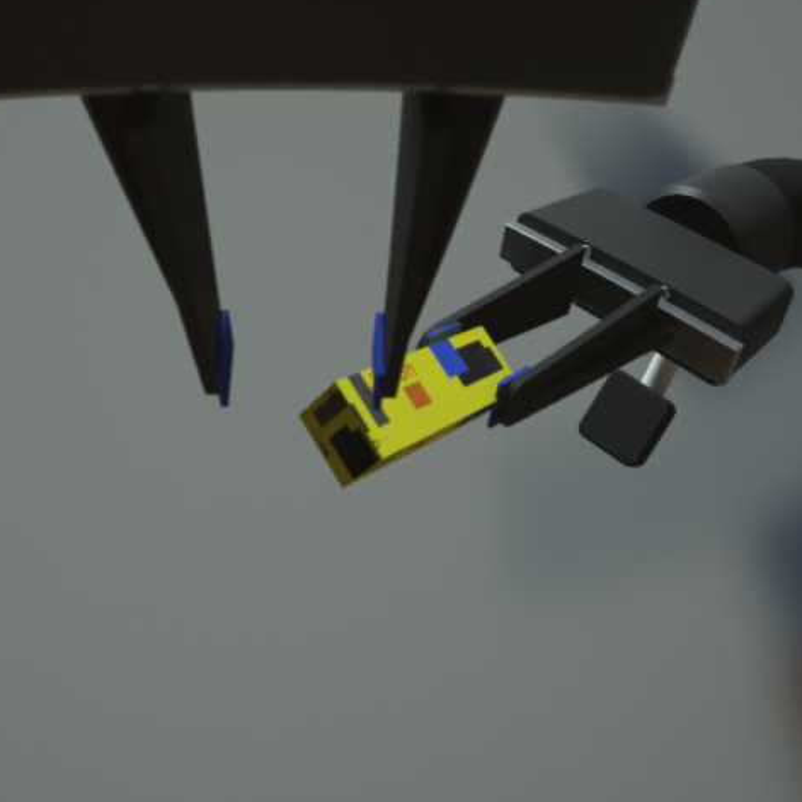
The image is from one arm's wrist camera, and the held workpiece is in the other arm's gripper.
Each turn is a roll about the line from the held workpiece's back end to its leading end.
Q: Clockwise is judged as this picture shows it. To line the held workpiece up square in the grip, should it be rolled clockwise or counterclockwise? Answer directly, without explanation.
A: Counterclockwise
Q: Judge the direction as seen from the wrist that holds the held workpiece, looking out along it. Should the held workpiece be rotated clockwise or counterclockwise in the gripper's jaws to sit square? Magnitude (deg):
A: 29 degrees clockwise
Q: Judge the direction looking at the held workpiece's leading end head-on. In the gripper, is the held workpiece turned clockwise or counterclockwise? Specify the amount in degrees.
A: 29 degrees clockwise
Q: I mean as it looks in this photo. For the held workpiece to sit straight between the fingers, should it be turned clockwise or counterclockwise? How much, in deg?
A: 29 degrees counterclockwise
